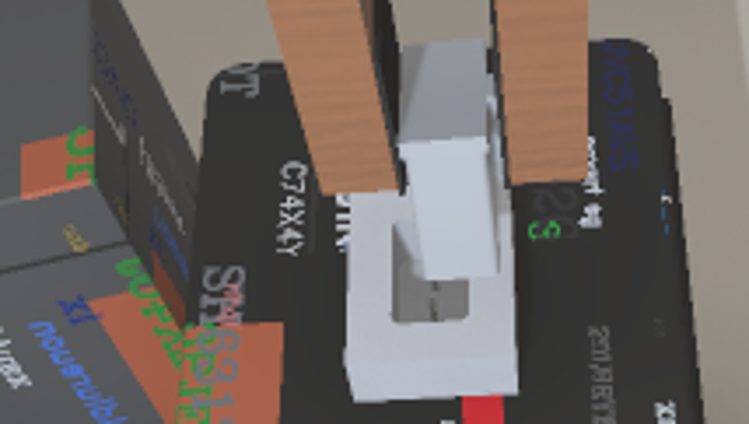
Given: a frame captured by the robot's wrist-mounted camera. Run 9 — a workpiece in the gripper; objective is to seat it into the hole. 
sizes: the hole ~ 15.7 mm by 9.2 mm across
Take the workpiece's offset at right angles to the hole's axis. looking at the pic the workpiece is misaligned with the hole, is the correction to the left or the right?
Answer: to the left
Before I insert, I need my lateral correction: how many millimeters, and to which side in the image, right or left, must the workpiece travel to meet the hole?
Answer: 4 mm, left
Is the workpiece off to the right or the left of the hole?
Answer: It's off to the right.
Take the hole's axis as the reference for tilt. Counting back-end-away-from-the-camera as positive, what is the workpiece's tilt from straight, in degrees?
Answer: 9.5 degrees
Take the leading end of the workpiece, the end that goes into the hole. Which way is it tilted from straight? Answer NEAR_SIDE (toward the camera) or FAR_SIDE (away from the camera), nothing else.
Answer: NEAR_SIDE
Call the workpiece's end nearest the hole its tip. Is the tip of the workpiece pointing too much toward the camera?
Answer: Yes
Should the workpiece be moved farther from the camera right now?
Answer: Yes
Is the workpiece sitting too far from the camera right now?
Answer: No
